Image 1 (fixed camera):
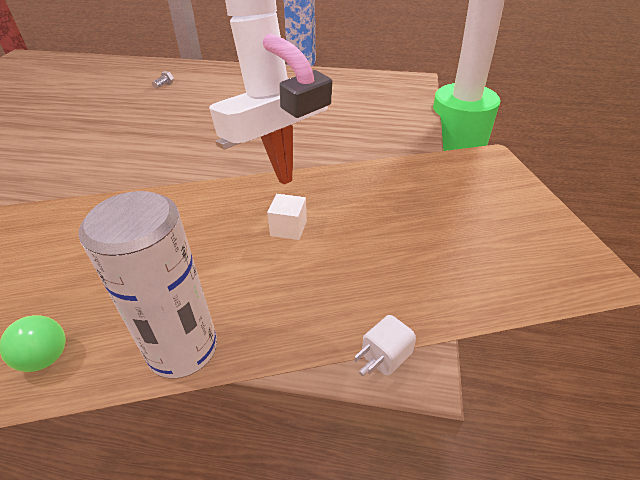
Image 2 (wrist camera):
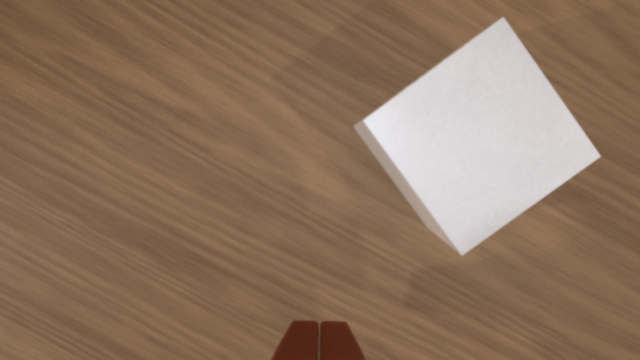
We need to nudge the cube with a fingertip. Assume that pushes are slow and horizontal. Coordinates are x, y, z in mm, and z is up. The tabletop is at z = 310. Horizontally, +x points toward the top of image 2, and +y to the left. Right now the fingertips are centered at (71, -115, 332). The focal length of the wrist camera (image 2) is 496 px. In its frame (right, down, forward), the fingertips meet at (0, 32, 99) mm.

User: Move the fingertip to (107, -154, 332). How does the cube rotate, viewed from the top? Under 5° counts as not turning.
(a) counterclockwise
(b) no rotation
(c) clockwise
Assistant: a
